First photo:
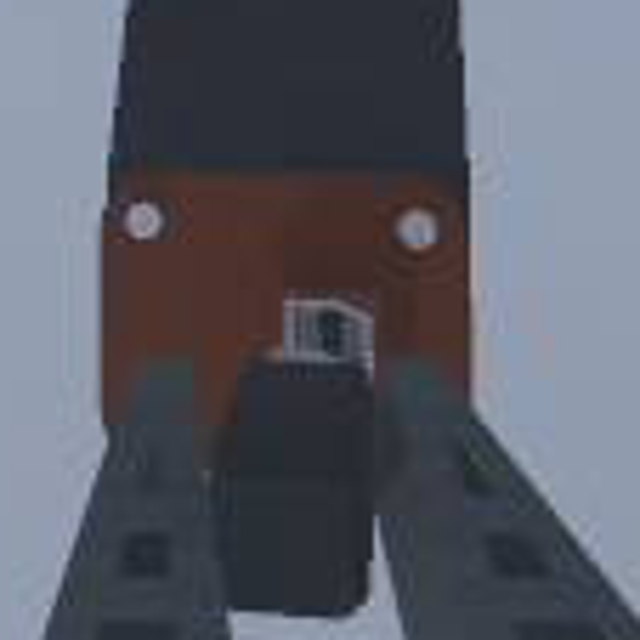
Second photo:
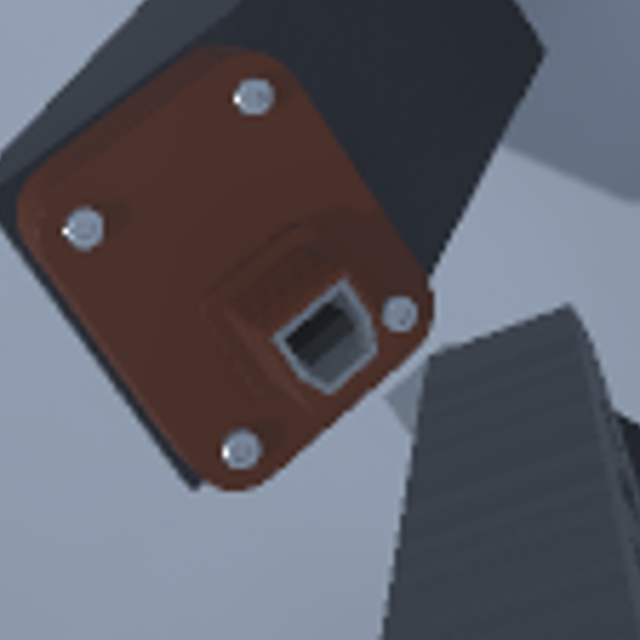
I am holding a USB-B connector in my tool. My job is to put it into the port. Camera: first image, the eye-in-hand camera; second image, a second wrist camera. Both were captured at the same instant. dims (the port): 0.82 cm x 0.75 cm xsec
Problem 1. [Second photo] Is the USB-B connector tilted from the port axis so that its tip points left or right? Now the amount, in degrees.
Unclear from this view: somewhere between 20.0° left and 20.0° right. A closer look or another angle would help.
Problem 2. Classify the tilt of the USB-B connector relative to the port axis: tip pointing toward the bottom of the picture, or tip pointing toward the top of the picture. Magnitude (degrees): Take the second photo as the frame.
Can't tell exactly from this view: probably between 16.0° up and 24.0° down. A closer look or another angle would help.
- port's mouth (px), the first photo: x=328, y=346
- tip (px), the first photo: x=312, y=392
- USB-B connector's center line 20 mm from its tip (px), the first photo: x=301, y=452
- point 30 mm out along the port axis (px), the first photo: x=316, y=413
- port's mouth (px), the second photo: x=331, y=341
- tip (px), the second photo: x=435, y=398
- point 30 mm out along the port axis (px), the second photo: x=458, y=424
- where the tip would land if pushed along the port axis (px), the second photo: x=332, y=332
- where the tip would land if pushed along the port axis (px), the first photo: x=322, y=339
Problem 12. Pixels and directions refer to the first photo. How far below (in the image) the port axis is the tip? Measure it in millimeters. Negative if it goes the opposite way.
-1
